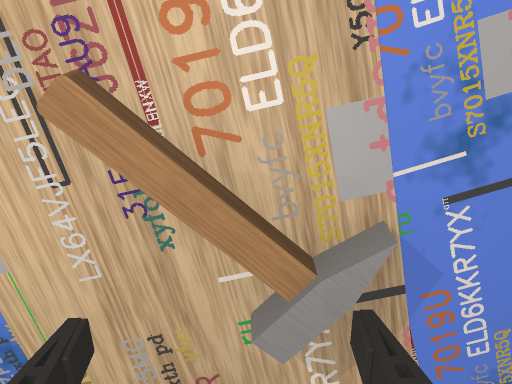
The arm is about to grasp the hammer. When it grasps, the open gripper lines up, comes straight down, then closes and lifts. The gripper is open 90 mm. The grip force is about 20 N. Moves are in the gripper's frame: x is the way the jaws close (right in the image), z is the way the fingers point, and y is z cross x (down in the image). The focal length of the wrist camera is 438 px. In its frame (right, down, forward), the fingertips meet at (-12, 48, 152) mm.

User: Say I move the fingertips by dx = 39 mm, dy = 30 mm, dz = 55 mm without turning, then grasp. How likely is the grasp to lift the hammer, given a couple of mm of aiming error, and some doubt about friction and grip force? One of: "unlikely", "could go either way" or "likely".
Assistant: could go either way

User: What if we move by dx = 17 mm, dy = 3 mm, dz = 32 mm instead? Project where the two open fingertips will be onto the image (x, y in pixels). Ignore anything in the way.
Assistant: (159, 284) and (374, 278)

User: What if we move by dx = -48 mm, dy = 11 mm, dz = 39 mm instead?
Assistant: (12, 296) and (219, 290)

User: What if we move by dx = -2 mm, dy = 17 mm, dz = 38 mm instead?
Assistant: (120, 304) and (324, 299)

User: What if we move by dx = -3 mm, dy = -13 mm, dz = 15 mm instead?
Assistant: (89, 277) and (335, 270)
